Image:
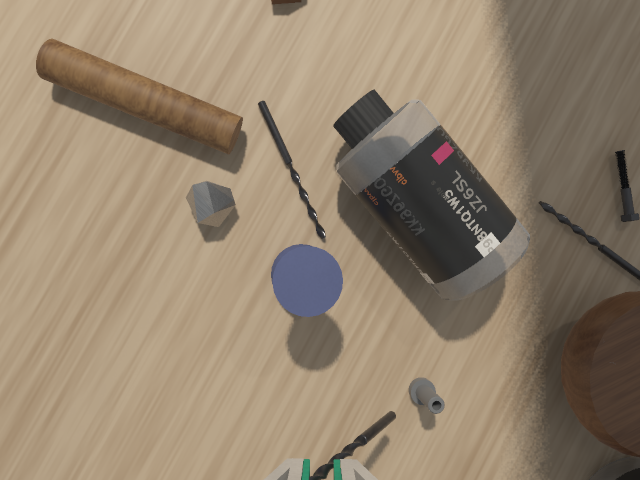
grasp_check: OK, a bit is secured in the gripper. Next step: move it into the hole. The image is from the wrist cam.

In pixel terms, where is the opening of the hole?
(436, 405)

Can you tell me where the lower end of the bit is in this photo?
(392, 415)

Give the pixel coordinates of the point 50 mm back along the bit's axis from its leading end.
(328, 468)

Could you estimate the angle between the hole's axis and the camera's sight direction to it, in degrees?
26°

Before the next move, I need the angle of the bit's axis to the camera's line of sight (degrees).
26°

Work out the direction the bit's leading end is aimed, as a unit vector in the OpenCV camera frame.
[0.47, 0.04, 0.88]

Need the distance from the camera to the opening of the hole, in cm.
19.7 cm

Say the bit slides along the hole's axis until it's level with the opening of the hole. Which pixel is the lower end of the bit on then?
(387, 408)

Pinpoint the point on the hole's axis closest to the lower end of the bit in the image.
(443, 412)

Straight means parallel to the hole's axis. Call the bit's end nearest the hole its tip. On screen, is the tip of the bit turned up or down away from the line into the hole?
down

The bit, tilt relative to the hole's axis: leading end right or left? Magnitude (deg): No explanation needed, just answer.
right, 34°

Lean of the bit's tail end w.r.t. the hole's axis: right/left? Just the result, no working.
left
